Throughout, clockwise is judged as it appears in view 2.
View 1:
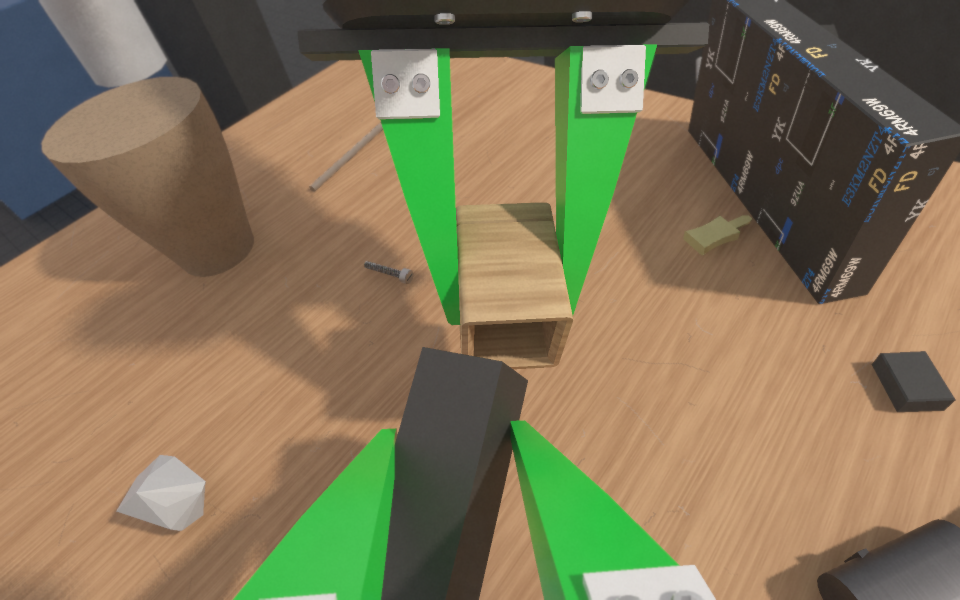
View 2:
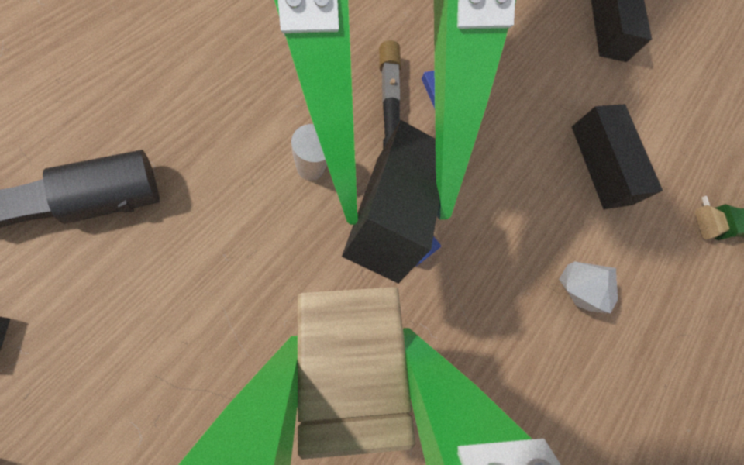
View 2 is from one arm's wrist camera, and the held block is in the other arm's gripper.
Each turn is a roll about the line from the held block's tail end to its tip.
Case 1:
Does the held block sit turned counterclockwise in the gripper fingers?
no
